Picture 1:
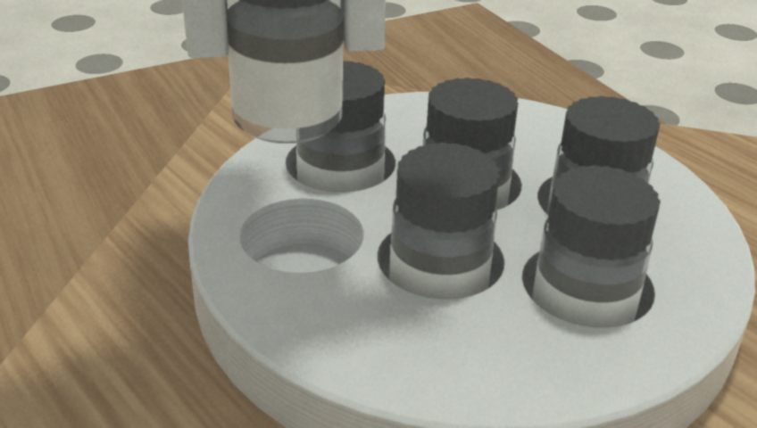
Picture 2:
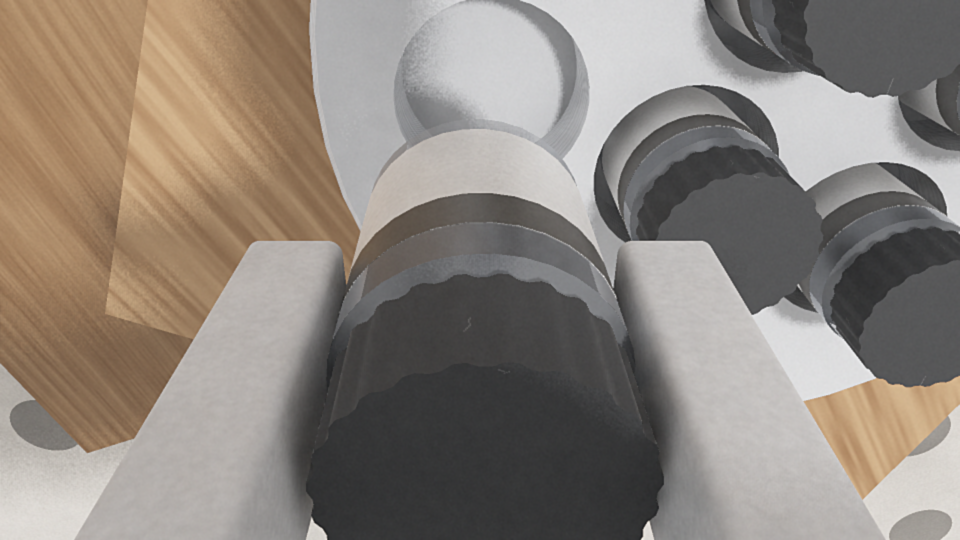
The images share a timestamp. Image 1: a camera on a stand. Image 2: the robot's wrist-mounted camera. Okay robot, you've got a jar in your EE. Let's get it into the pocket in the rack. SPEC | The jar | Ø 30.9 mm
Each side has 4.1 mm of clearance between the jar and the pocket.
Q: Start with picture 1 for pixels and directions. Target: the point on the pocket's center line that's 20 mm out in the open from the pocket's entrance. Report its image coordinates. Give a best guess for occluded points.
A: [300, 180]
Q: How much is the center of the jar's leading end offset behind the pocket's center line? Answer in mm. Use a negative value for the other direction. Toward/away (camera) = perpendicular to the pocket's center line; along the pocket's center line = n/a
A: -3.9
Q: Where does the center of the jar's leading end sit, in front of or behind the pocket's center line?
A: In front
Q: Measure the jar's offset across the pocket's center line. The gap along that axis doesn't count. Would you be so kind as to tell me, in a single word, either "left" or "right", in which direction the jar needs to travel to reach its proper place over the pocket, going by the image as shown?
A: right
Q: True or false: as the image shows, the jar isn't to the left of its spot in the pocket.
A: False
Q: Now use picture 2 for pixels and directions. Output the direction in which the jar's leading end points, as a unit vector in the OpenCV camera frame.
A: [-0.02, -0.52, 0.85]
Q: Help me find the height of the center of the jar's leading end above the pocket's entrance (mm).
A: 43.5 mm
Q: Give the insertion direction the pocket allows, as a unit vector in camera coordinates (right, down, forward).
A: [-0.01, -0.52, 0.85]
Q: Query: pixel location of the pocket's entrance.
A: [491, 100]
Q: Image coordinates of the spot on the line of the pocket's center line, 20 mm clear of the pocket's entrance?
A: [494, 135]
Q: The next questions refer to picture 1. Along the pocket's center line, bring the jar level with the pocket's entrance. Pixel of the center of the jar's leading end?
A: [291, 241]
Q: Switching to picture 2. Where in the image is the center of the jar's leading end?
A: [475, 215]
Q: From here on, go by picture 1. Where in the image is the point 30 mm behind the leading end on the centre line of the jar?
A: [285, 20]
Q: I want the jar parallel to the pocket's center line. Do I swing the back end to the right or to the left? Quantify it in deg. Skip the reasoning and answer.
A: Left, 1°
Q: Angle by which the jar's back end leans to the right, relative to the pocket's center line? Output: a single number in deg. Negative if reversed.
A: 1
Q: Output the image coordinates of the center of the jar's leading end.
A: [287, 119]
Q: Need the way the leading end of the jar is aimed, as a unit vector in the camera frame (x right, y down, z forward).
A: [-0.04, 0.81, 0.58]
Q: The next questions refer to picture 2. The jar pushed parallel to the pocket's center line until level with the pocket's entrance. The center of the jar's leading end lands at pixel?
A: [474, 118]
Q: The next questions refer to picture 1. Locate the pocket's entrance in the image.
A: [301, 233]
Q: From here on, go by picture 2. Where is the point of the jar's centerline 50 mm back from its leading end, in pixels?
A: [485, 484]
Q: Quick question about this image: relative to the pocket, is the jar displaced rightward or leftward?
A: It's displaced leftward.
